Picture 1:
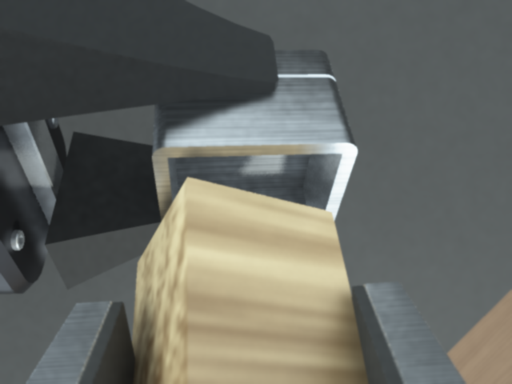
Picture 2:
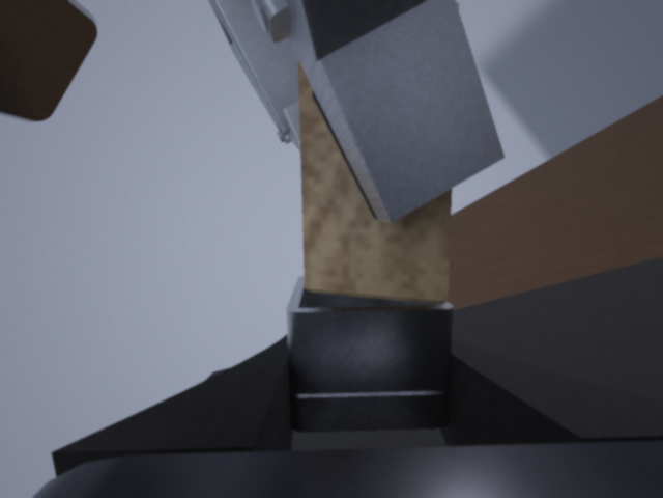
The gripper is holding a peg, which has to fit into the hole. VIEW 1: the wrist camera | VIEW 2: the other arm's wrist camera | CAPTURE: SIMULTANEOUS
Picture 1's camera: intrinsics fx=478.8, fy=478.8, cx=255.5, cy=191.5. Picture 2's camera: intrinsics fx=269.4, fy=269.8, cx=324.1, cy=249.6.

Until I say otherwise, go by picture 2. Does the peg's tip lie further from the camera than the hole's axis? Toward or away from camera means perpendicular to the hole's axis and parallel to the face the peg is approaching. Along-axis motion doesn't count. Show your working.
Picture 2: tip at (381, 282), hole at (359, 288)
Picture 1: tip at (230, 234), hole at (251, 208)
Let g be the gap along the axis, d the offset away from picture 2's camera, and s the offset to the right in picture 2
s ≈ 6.8 mm
In picture 2 it looks 1.8 mm out along the axis: 0.97 g + 0.26 d - 0.01 s = 1.8
In picture 1 it looks -5.6 mm across the axis (right is positive): 0.95 d - 0.3 s = -5.6
Solving: g = 2.9 mm, d = -3.7 mm
=> No
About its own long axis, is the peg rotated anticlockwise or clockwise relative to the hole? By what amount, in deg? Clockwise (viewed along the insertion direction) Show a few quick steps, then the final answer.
Across its tip, its midline runs from (331, 278) to (440, 287)
Matched to the hole, that would run from (328, 283) to (435, 281)
So it's rolled about 23° clockwise
=> Clockwise, 23°
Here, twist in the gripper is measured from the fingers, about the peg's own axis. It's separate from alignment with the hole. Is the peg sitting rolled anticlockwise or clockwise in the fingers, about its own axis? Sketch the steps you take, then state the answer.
Across its tip, its midline runs from (331, 278) to (440, 287)
Square in the fingers, that would run from (328, 285) to (432, 280)
So it's rolled about 29° clockwise
=> Clockwise
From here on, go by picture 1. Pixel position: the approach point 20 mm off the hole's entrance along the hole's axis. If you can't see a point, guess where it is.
(260, 286)
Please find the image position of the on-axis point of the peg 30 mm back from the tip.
(239, 361)
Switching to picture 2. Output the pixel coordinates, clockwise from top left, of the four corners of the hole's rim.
(306, 277), (399, 275), (440, 305), (298, 308)
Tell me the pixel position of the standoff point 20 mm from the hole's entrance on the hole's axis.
(359, 224)
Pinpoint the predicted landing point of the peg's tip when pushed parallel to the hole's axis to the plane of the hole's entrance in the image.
(381, 292)
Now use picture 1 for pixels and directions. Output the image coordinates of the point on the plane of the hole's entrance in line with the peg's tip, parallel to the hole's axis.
(229, 224)
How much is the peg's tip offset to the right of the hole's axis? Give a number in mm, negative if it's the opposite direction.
-5.5
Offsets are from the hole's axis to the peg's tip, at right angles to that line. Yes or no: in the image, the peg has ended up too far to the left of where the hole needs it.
Yes
